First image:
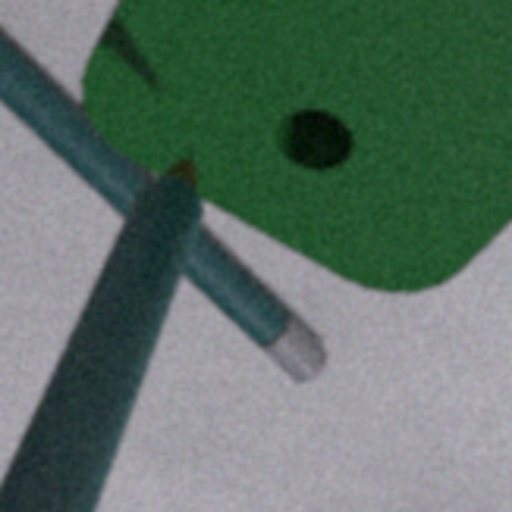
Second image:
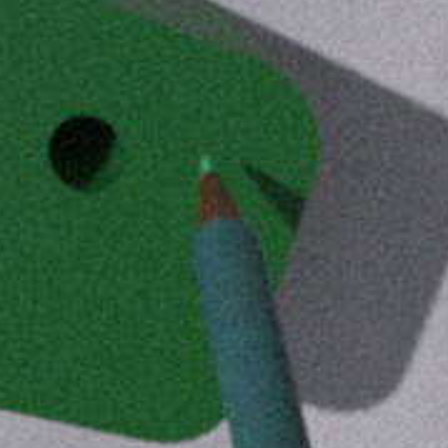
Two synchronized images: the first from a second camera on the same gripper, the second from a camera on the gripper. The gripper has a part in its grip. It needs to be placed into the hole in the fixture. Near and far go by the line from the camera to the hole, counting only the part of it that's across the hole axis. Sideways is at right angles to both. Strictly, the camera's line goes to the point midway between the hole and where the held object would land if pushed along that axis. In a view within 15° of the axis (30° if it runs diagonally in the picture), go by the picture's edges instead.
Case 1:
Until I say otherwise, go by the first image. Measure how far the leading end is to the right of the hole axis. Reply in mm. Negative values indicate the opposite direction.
-14.2
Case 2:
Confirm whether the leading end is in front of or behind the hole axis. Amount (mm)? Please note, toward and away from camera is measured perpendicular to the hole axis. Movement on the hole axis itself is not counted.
behind, 3.0 mm
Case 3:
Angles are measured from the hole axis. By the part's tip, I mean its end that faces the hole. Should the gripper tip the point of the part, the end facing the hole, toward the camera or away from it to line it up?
Toward the camera
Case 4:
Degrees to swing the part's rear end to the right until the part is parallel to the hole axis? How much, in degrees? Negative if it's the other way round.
-1
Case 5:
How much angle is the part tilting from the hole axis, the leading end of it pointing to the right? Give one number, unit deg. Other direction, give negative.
-1
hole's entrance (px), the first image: (315, 140)
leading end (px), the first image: (191, 153)
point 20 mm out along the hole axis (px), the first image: (280, 241)
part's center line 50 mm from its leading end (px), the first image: (118, 329)
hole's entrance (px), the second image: (87, 154)
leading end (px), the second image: (205, 157)
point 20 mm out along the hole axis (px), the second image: (106, 201)
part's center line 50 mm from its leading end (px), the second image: (267, 427)
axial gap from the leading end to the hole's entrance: 7.2 mm
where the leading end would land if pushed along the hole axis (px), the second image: (196, 142)
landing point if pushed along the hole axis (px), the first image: (205, 119)
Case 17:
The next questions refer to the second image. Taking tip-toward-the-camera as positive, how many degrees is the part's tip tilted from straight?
16 degrees
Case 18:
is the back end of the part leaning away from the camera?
yes
